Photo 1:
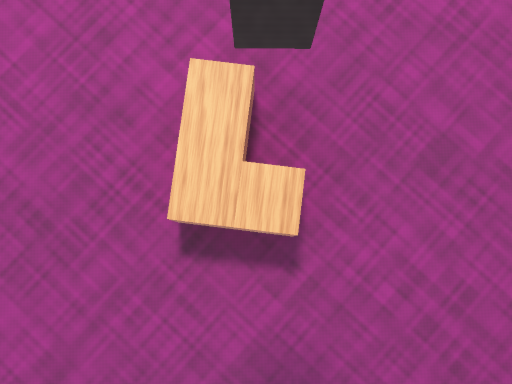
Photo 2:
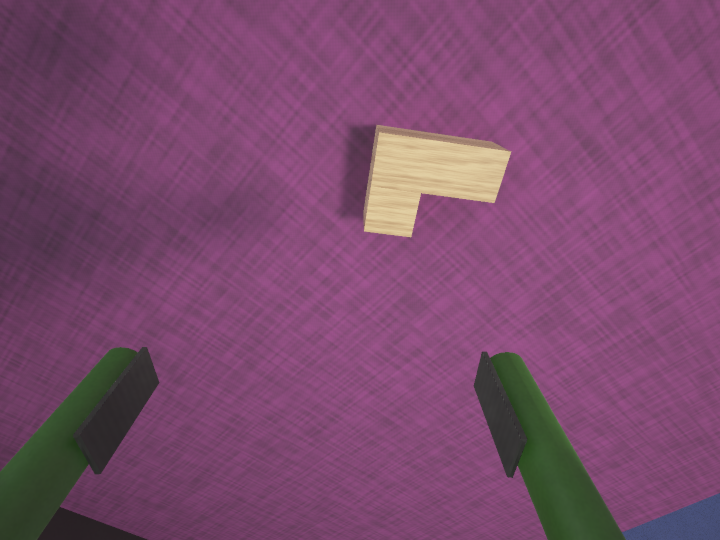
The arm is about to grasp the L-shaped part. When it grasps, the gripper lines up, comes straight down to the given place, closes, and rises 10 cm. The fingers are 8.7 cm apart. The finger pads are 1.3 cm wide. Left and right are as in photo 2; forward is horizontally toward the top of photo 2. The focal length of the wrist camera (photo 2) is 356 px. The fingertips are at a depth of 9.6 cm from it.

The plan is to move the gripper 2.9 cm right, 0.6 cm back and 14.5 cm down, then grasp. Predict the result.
It's held firmly, and lifts cleanly.
